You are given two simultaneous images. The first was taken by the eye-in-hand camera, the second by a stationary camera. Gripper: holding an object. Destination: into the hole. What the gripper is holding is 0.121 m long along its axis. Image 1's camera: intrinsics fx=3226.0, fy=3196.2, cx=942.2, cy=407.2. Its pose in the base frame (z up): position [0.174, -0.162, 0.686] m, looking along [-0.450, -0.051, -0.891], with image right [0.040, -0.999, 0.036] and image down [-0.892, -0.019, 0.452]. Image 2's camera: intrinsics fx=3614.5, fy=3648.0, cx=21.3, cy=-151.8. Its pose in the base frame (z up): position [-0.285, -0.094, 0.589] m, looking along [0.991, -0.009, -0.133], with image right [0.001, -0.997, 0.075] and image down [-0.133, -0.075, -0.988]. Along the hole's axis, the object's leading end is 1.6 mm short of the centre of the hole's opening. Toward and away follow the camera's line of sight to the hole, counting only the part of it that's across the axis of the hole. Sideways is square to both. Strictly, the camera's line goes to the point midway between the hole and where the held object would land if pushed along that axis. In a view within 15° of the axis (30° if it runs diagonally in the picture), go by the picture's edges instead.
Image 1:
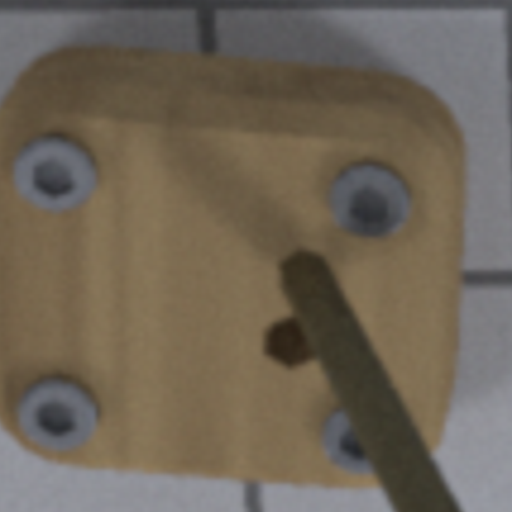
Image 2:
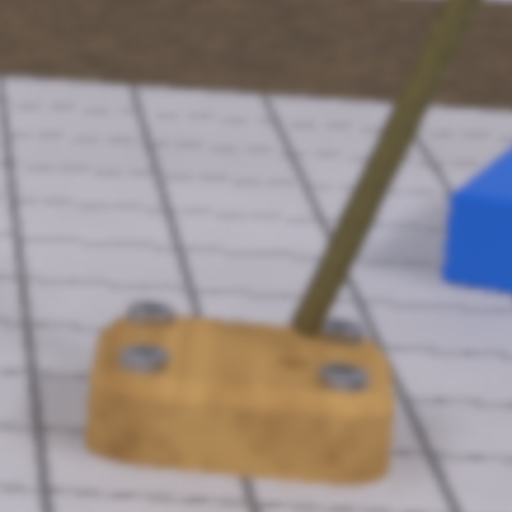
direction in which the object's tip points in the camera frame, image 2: [-0.41, 0.90, 0.15]
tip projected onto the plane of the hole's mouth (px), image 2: [300, 348]
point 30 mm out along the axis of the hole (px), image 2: [318, 76]
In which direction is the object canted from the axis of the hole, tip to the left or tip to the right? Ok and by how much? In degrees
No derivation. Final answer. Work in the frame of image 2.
20 degrees left
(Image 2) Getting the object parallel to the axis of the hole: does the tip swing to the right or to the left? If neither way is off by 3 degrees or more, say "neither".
right
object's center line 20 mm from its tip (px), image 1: [373, 408]
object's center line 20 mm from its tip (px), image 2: [384, 162]
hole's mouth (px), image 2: [293, 363]
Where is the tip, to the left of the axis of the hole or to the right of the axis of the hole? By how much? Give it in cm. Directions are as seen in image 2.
0.1 cm right
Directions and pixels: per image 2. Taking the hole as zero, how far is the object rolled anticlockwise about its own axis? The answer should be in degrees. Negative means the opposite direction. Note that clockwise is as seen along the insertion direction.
+8
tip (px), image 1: [301, 270]
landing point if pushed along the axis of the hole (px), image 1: [305, 260]
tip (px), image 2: [302, 332]
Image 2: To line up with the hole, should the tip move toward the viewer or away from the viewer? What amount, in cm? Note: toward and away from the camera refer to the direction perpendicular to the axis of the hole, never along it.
0.6 cm toward
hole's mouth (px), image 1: [291, 342]
